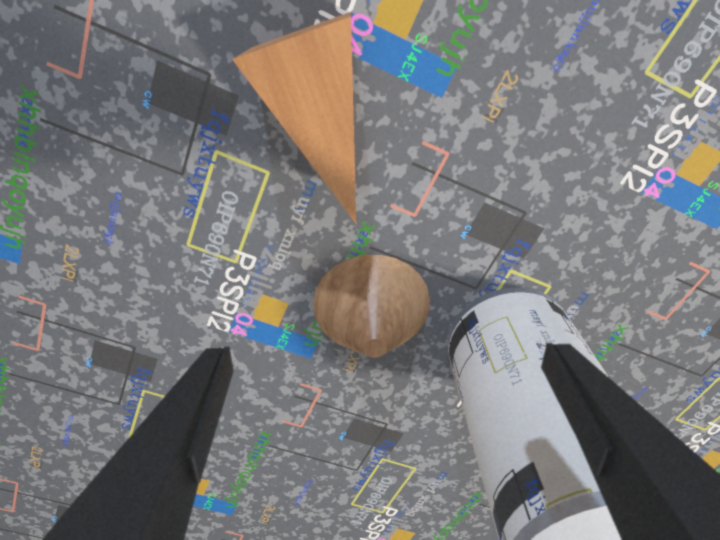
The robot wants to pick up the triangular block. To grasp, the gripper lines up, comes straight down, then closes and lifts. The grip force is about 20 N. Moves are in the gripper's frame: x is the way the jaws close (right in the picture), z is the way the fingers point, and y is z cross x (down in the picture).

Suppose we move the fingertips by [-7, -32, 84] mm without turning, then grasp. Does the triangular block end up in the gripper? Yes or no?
Yes

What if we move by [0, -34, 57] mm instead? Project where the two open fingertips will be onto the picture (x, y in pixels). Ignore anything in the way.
[254, 169] and [503, 167]

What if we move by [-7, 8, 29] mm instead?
[231, 319] and [487, 317]

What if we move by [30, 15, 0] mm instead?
[343, 396] and [636, 392]

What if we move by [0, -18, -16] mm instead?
[207, 342] and [581, 338]
